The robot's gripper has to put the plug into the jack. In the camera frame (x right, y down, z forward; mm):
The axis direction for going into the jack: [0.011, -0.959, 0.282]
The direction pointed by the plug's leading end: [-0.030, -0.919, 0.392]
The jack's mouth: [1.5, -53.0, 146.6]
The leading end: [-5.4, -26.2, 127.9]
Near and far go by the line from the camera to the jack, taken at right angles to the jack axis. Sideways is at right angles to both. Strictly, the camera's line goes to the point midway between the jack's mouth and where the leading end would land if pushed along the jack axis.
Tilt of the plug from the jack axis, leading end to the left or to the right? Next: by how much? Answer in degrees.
Left, 2°

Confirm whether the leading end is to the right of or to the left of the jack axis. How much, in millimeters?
Left, 6.8 mm

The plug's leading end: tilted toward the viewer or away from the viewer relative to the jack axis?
Away

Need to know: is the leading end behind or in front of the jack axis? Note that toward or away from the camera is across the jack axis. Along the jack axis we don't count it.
In front
